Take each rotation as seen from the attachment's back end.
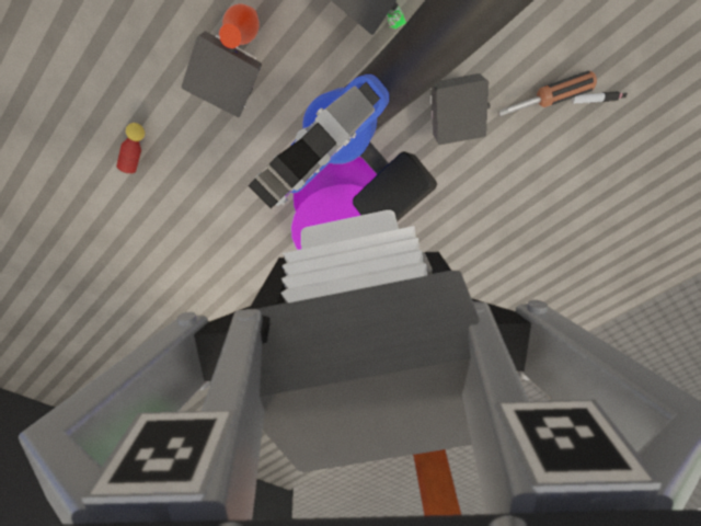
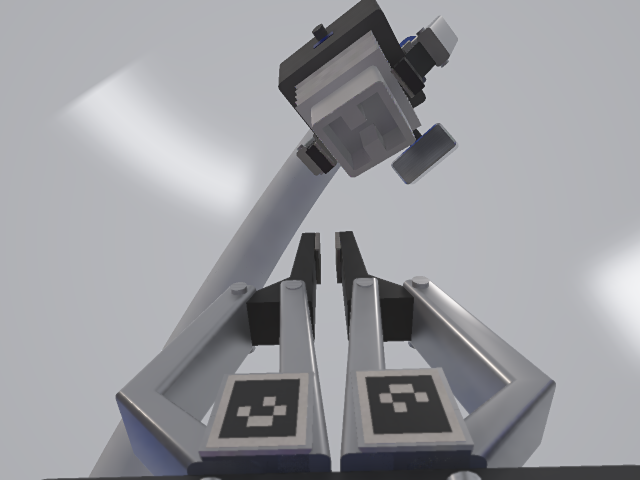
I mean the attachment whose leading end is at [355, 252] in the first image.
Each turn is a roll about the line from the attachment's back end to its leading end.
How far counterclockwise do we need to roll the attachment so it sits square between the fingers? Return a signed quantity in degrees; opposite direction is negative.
-9
